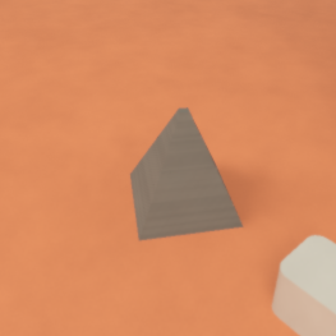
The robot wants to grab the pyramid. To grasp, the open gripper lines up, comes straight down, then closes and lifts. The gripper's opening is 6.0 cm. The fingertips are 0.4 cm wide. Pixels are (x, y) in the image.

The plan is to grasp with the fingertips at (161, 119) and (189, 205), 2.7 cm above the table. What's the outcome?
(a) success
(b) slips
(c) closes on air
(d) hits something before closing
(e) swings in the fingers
a
